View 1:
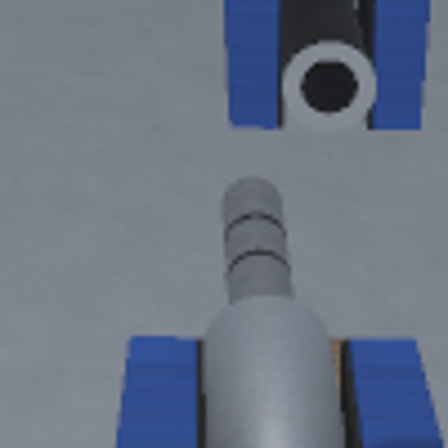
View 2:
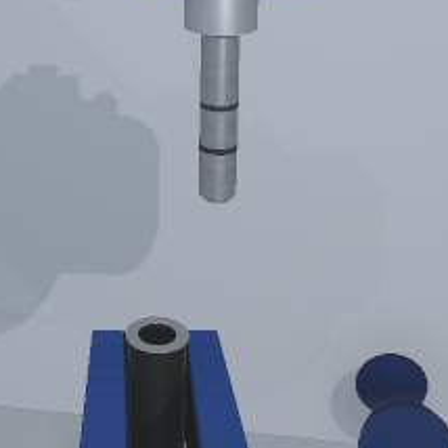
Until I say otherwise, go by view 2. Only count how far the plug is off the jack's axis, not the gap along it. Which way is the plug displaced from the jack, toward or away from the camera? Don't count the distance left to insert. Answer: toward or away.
away
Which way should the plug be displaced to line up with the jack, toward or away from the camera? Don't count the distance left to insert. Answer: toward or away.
toward
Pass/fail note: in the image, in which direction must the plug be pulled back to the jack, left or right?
Left
